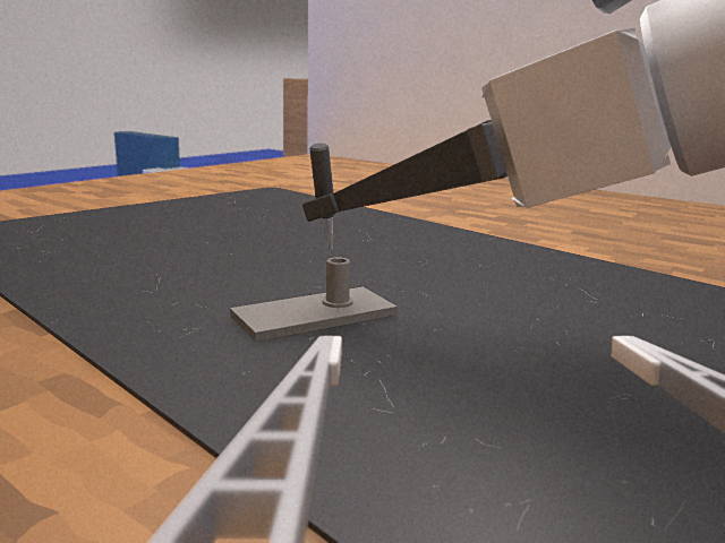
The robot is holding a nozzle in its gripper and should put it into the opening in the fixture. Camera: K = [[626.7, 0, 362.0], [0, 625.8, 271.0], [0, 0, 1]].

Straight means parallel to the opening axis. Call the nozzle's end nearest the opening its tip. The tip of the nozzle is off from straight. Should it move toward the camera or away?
toward
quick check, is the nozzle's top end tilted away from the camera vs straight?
no
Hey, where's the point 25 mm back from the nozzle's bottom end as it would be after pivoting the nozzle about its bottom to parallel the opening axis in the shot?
(331, 204)
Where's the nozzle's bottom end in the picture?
(330, 251)
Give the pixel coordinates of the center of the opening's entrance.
(338, 260)
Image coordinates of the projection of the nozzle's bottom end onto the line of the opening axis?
(338, 252)
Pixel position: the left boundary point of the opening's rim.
(330, 260)
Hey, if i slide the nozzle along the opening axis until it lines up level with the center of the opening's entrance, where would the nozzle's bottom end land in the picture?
(330, 259)
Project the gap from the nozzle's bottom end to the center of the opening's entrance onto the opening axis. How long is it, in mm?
4.4 mm
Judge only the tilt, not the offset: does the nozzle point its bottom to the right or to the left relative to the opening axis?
right
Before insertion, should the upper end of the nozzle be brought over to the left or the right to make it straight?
right
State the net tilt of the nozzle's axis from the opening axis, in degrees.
14°
